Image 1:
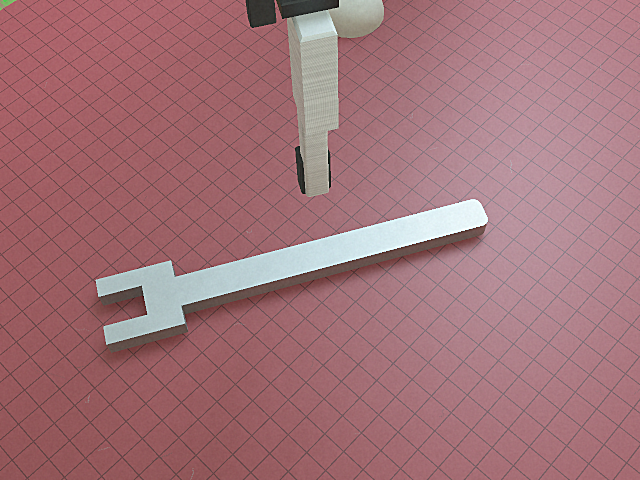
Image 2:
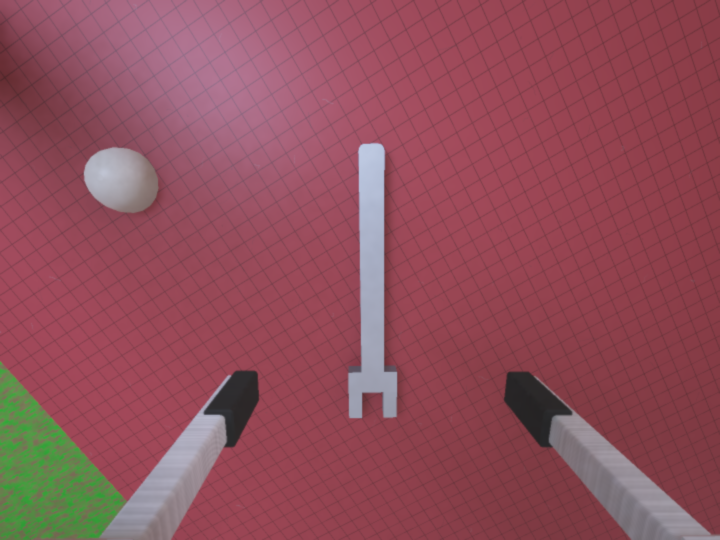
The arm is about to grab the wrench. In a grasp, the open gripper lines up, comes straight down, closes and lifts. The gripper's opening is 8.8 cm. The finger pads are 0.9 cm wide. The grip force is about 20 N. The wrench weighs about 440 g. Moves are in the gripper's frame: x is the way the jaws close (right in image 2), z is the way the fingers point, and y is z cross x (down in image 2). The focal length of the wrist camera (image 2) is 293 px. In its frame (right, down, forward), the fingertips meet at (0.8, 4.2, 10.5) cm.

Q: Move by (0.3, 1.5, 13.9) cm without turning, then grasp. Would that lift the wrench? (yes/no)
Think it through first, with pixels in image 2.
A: Open fingertips: (318, 305) and (423, 306)
Their height above the table: 0.8 cm
Way in: clear.
The fingers overlap it by 0.3 cm from their tips.
Width at the pads: 1.8 cm
Once gripped, the pads press on it head-on.
Weight: about 440 g
Center of mass: (371, 303), 0.1 cm horizontally from the middle of where it's gripped
The pads can hold that.
Answer: yes
